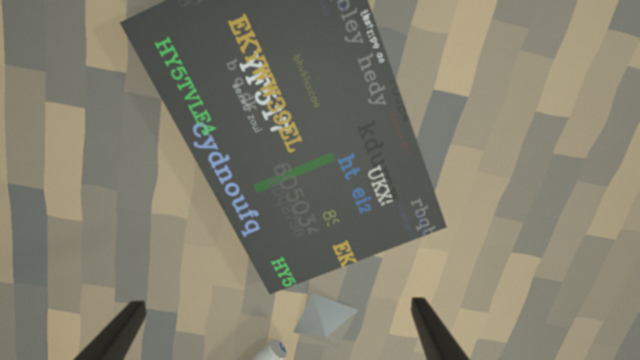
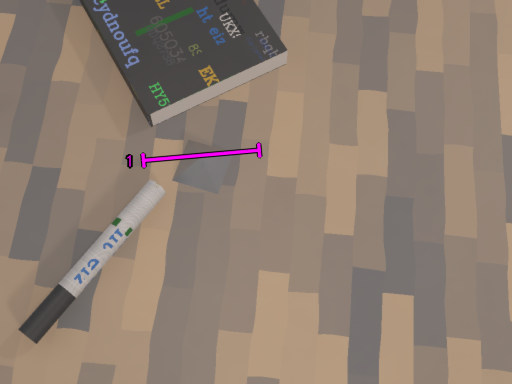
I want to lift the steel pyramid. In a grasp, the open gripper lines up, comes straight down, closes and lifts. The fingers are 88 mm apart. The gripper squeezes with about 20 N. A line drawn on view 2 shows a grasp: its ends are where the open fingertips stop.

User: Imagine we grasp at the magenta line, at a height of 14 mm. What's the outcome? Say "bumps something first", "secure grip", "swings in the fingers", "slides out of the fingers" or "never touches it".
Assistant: slides out of the fingers
